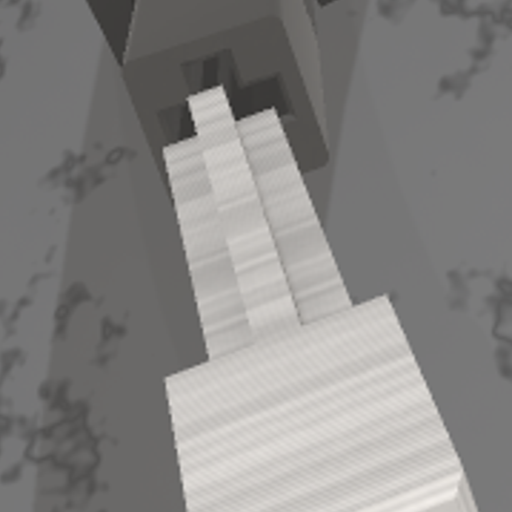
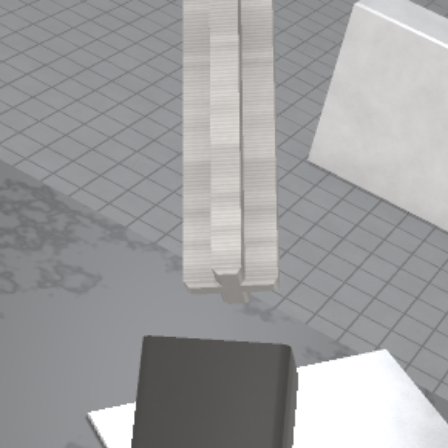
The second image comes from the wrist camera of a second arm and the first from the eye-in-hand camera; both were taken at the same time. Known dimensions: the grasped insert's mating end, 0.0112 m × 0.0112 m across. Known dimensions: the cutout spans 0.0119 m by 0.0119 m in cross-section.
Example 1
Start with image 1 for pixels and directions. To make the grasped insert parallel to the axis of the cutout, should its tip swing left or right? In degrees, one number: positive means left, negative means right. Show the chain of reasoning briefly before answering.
Tip at [223, 141]
50 mm back along its center line: [293, 369]
If it were straight, that would be at [213, 371]
The difference has a component of 80.3 px right
At about 13.83 px/mm, that's 80.3 / 13.83 = 5.8 mm
Its rear end leans asin(5.8 / 50) = 7° that way, so its tip points left
Answer: -7
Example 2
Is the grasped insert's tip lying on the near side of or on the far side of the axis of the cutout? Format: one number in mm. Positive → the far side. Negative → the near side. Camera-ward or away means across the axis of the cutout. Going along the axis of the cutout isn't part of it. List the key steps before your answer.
Image 1: tip at [223, 141], cutout at [226, 115]
Image 2: tip at [232, 289], cutout at [224, 358]
Let g be the gap along the axis, d the offset away from image 1's camera, and s the offset to the right in image 1
s ≈ -0.2 mm
In image 1 it looks 2.5 mm out along the axis: 0.32 g + 0.95 d = 2.5
In image 2 it looks 8.2 mm out along the axis: 0.97 g - 0.2 d - 0.12 s = 8.2
Solving: g = 8.4 mm, d = -0.2 mm
Answer: -0.2
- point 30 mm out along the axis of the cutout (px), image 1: [222, 227]
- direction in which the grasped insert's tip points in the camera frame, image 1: [-0.23, -0.34, 0.91]
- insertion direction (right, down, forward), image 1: [-0.11, -0.34, 0.93]
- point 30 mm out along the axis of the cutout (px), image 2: [247, 121]
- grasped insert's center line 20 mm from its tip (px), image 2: [230, 135]
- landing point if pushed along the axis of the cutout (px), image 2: [225, 358]
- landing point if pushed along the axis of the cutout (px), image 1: [224, 113]
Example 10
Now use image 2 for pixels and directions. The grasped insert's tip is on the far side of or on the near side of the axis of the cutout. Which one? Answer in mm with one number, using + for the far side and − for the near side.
-0.2
